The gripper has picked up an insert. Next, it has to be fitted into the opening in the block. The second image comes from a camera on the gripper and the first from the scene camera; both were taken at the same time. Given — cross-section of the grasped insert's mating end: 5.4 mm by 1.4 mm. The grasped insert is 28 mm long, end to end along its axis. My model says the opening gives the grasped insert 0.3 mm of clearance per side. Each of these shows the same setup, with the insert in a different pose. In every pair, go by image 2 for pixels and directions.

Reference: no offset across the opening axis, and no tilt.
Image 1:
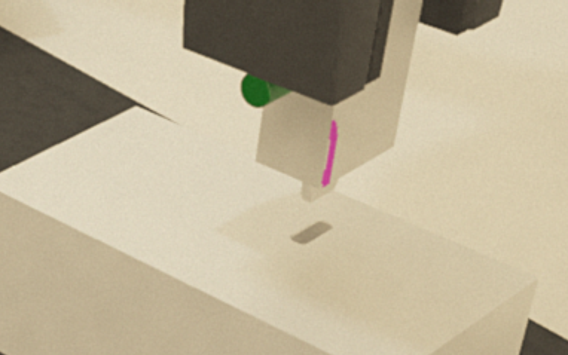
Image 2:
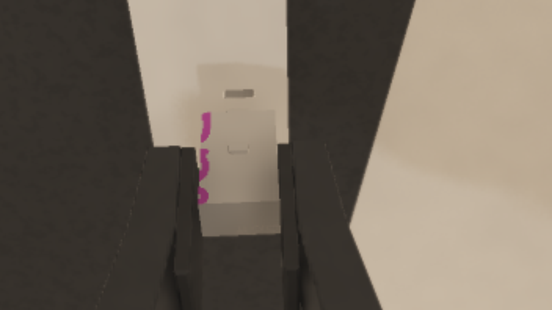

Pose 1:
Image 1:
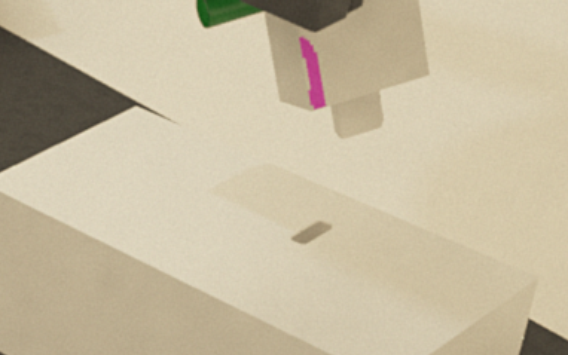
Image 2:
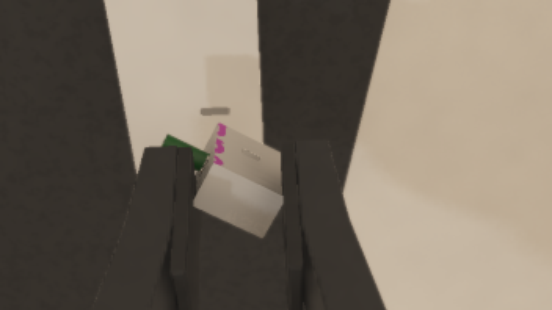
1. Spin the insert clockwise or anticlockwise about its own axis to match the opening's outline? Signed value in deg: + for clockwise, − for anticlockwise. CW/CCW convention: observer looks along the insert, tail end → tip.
-30.1
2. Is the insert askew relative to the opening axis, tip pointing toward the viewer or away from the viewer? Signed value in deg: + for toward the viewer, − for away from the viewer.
-21.6
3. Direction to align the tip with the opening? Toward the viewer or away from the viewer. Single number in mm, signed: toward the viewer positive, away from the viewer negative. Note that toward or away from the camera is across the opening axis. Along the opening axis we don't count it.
0.5
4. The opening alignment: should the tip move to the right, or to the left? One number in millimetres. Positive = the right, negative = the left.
-5.2
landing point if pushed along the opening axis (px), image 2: (240, 114)

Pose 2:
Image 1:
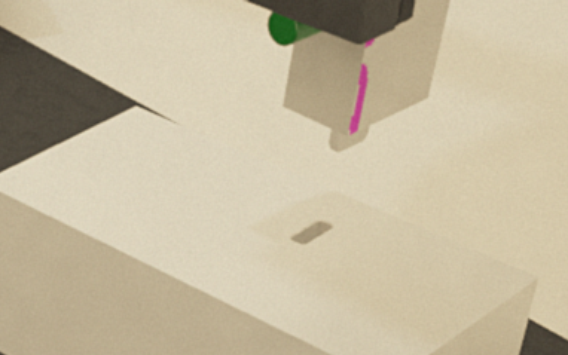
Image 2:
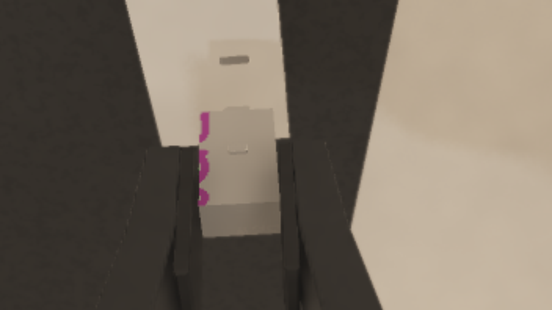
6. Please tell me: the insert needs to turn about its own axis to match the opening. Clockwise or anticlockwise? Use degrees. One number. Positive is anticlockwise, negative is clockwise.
3.3
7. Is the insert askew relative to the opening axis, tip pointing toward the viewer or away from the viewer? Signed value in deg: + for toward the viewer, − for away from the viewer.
0.9
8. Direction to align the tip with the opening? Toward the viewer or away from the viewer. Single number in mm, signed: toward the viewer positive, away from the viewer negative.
2.3
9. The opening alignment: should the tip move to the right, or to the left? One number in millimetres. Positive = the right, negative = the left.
-0.5
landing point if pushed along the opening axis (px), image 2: (236, 69)
